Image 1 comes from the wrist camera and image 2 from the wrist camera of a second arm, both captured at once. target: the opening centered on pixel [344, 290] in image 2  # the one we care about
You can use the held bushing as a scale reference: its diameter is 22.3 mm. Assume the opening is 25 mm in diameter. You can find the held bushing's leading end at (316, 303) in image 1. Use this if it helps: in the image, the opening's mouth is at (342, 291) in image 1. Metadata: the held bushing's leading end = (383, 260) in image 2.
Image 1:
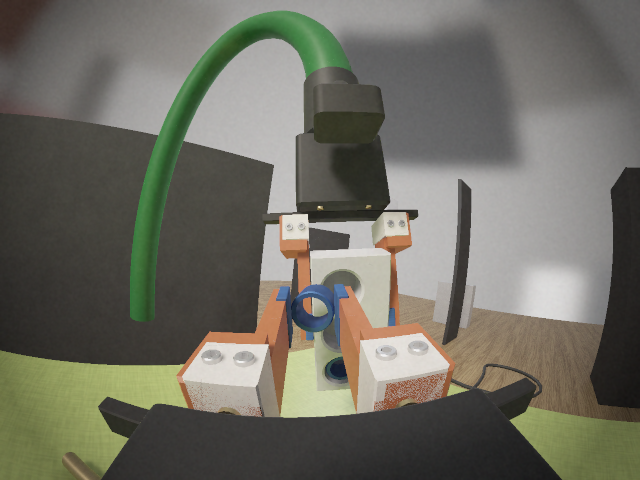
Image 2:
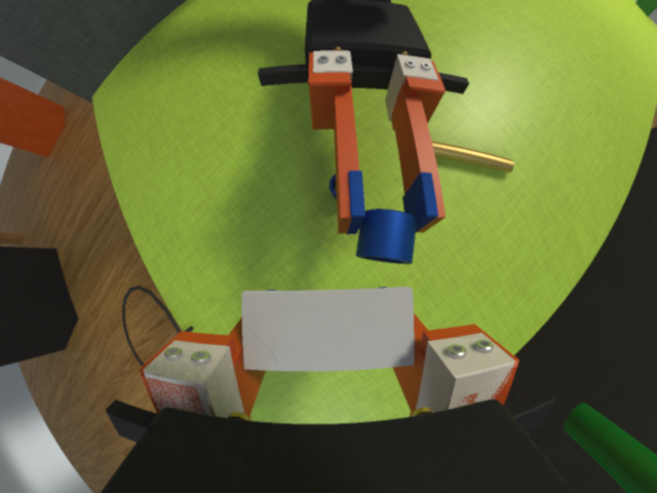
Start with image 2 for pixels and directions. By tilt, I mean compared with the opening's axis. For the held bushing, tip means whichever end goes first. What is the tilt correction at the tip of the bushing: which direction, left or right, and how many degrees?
Right, 11°
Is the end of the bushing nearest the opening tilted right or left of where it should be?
left
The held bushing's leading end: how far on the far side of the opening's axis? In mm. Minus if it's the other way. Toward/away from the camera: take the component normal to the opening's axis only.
5.0
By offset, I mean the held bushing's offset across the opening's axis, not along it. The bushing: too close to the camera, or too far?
Too far
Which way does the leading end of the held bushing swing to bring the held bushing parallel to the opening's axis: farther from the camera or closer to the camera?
Closer
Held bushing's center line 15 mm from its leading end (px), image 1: (312, 311)
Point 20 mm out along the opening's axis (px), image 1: (346, 302)
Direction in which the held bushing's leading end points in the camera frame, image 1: [0.14, -0.04, 0.99]
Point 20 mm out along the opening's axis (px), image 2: (342, 237)
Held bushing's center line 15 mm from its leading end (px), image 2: (388, 222)
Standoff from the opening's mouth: 11.2 mm
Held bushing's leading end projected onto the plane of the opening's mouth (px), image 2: (385, 289)
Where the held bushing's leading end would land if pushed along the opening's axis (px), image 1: (316, 296)
